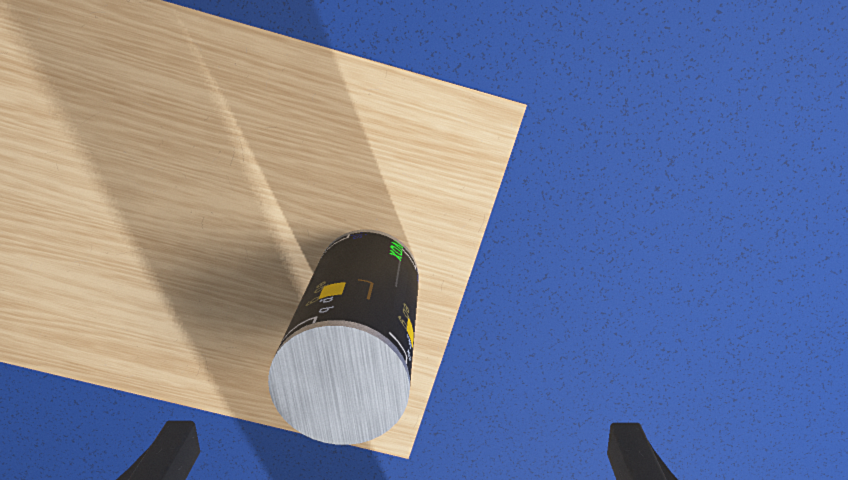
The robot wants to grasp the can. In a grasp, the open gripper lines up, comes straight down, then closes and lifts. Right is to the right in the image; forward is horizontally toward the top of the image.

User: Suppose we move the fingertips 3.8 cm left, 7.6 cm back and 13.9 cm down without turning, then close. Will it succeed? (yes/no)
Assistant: yes

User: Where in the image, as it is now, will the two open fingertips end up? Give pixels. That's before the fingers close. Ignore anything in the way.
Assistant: (248, 370) and (439, 370)

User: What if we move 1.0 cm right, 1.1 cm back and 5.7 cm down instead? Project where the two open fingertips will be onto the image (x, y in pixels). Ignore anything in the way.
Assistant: (298, 346) and (590, 346)

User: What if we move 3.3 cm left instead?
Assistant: (58, 433) and (462, 435)
